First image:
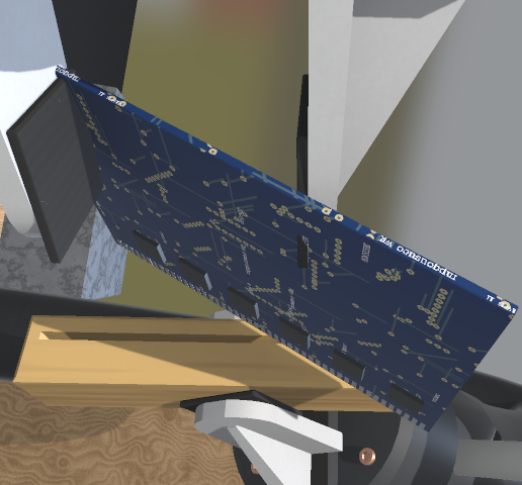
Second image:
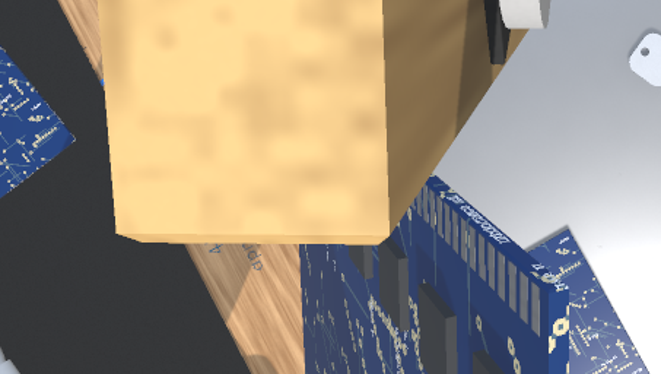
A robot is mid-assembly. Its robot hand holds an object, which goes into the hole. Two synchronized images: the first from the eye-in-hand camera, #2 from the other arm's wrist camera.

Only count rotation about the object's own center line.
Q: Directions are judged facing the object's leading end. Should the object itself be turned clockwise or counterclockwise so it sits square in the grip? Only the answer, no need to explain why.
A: clockwise

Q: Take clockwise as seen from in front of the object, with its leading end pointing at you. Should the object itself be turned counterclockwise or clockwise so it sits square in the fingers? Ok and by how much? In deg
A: clockwise, 31°

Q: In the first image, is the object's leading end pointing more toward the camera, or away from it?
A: away

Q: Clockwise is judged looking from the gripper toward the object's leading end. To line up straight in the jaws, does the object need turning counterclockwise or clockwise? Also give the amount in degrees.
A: counterclockwise, 31°

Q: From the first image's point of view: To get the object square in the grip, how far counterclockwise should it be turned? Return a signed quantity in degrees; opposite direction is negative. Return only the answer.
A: 31
